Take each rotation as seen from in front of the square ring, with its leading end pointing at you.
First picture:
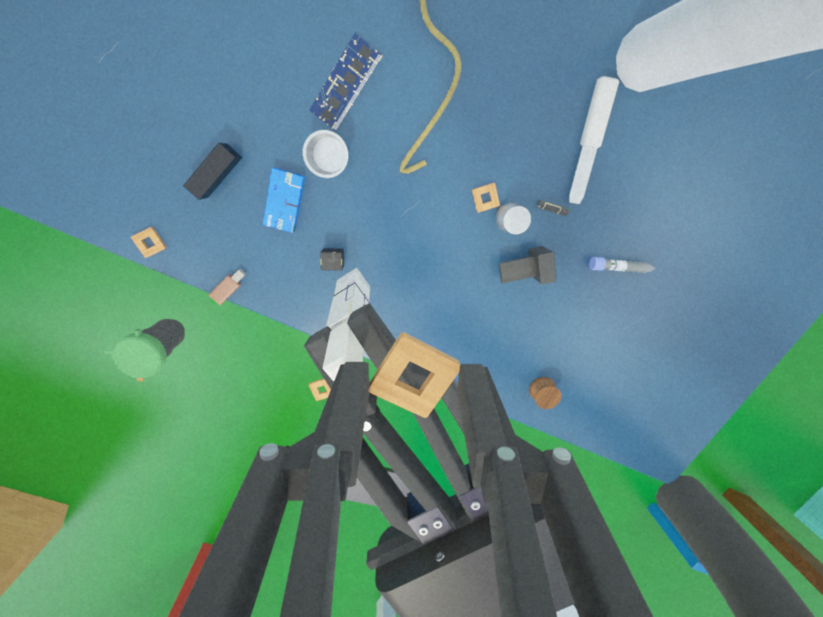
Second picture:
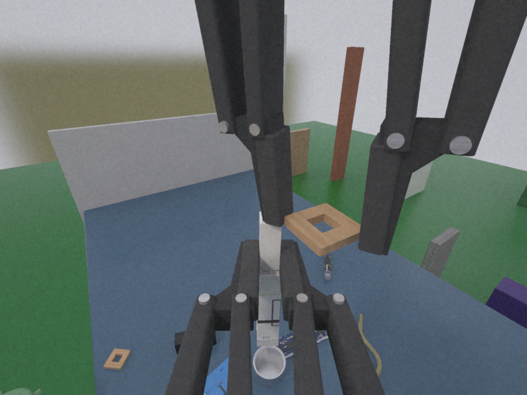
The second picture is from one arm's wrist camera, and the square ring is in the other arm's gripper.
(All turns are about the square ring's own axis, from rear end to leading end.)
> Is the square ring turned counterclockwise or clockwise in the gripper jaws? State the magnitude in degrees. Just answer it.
counterclockwise, 29°

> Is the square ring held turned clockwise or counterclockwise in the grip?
counterclockwise
